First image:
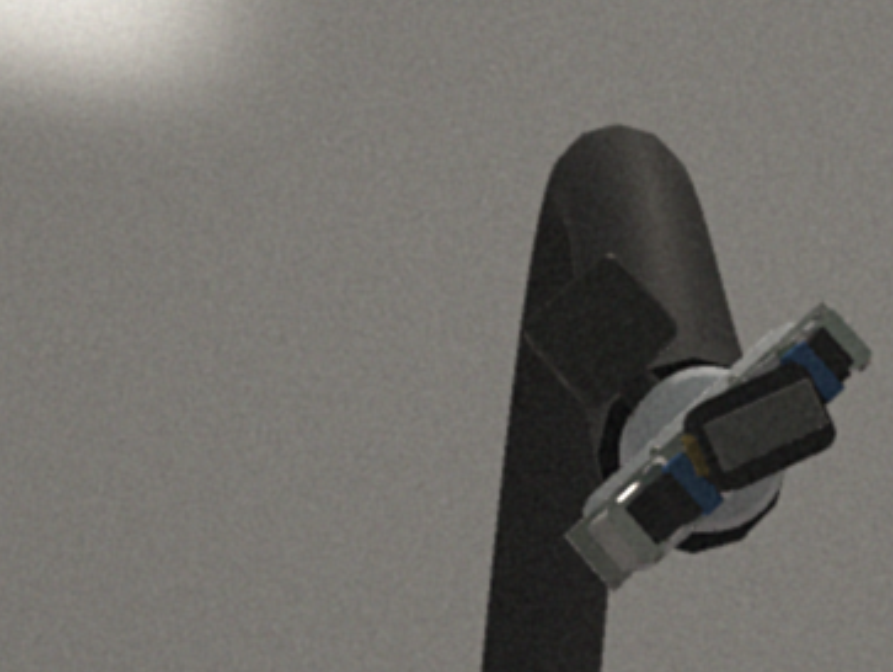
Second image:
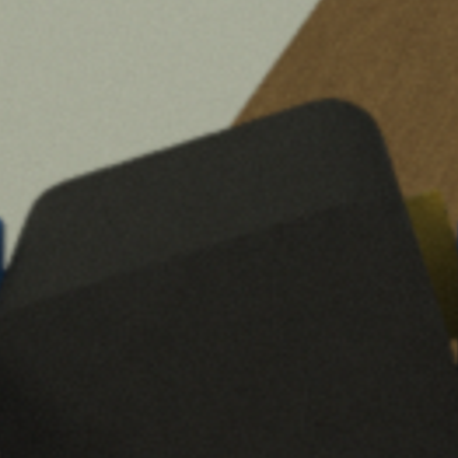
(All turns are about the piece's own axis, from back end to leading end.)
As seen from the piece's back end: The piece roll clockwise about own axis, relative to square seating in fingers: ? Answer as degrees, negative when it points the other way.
-18
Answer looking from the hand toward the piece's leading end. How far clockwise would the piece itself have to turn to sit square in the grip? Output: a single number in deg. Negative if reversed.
18
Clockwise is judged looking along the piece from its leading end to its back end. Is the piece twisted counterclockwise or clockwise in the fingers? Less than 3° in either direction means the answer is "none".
clockwise
